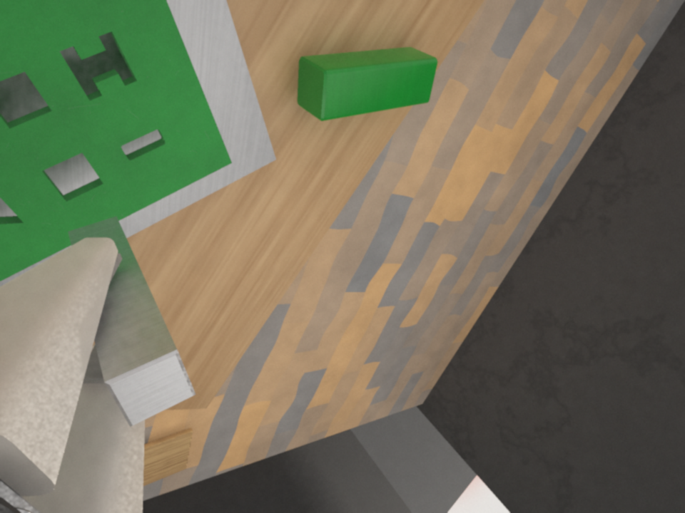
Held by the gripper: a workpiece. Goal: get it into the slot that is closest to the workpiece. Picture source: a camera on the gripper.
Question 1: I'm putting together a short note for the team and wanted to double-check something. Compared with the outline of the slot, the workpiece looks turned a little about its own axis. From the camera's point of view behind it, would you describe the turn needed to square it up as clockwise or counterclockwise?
Counterclockwise

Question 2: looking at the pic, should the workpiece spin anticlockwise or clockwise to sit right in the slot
anticlockwise

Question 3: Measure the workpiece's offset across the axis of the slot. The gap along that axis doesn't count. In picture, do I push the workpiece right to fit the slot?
Yes

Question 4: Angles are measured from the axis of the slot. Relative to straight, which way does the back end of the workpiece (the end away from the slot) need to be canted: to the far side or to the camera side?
Far side

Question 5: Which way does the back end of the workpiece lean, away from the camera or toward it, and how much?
Toward the camera, 9 degrees.

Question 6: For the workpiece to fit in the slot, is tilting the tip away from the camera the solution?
No

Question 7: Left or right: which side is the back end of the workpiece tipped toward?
Left
